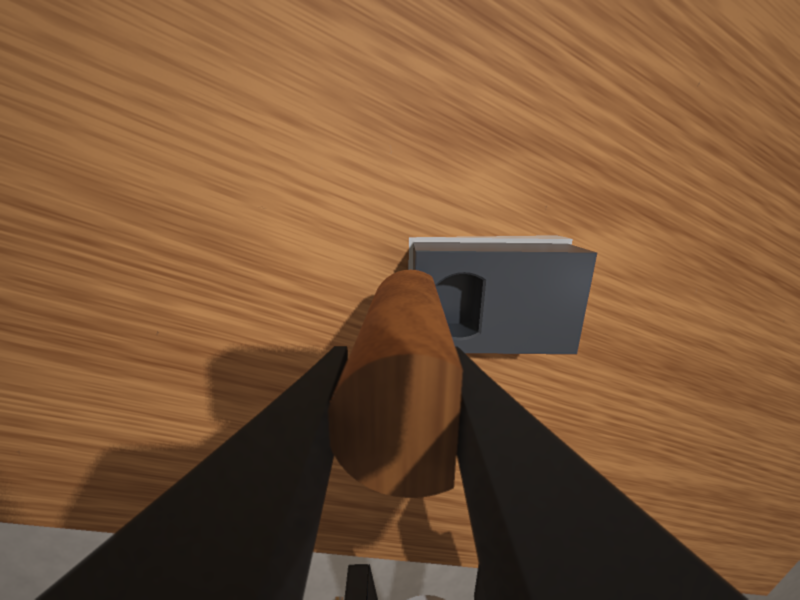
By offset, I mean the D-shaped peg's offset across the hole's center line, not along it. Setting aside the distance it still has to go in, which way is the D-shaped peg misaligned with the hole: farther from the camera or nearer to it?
Nearer
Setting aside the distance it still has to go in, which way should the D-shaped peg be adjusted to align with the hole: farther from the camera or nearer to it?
Farther
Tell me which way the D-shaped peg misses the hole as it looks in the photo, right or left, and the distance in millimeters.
Left, 20.6 millimeters
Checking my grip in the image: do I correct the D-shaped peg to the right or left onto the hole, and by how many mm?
Right, 20.6 mm
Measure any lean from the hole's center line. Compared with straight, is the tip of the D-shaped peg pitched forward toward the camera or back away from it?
The tip is pitched back away from the camera.
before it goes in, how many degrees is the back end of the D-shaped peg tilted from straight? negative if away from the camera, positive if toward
+3°
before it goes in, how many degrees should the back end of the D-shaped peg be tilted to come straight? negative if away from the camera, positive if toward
-3°
